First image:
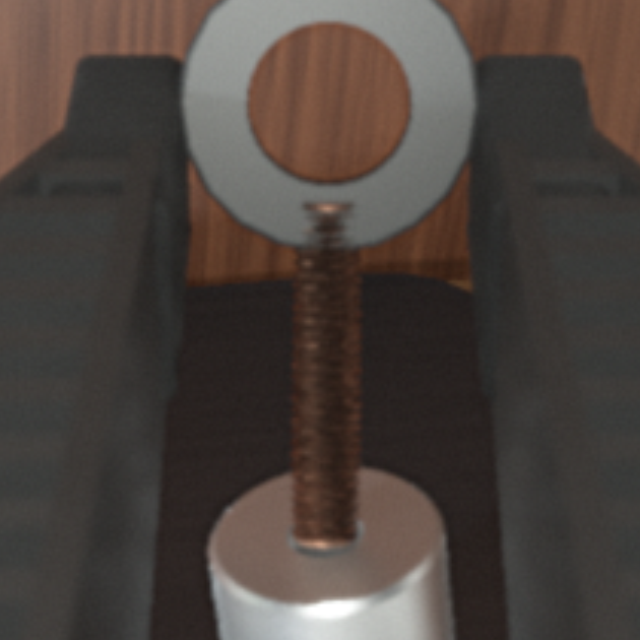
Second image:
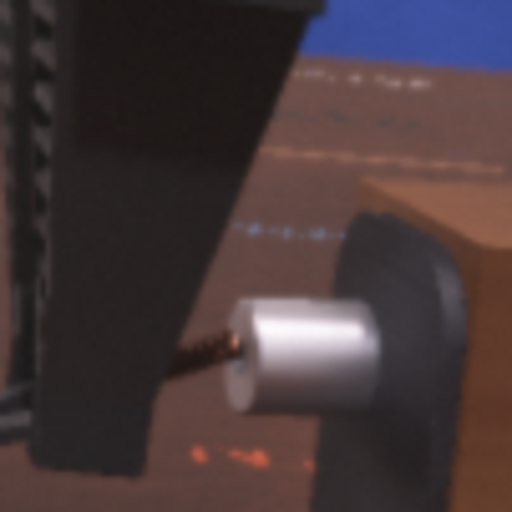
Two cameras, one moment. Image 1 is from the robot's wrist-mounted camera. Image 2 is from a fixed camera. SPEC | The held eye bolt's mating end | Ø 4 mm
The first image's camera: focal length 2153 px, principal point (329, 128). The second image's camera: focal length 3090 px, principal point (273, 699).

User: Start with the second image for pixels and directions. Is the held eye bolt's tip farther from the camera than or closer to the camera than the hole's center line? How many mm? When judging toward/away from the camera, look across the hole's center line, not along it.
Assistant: 0.2 mm closer
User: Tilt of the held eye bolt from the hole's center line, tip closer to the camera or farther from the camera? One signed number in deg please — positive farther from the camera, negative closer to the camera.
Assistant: -10.7
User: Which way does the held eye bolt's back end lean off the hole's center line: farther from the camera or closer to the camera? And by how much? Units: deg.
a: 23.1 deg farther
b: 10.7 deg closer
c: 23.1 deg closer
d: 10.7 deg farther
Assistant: d
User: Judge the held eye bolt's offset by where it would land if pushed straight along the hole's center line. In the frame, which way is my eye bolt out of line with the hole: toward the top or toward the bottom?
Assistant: top
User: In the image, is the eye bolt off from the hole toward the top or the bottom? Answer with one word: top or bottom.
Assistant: top
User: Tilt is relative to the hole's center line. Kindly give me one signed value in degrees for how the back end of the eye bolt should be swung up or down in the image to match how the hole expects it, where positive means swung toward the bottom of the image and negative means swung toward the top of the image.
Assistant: -19.1°
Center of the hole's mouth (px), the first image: (325, 533)
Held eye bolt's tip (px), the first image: (325, 538)
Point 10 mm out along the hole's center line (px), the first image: (307, 389)
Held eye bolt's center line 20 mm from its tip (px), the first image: (328, 191)
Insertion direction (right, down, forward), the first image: [0.10, 0.89, 0.45]
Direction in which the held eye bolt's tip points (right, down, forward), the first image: [-0.01, 0.99, 0.10]
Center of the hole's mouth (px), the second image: (240, 357)
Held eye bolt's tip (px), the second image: (235, 344)
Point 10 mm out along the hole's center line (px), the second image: (158, 354)
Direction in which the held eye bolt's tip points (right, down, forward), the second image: [0.95, -0.31, 0.08]
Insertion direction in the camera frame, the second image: [0.95, -0.01, 0.31]
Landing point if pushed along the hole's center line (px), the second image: (241, 344)
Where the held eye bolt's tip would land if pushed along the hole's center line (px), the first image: (326, 549)
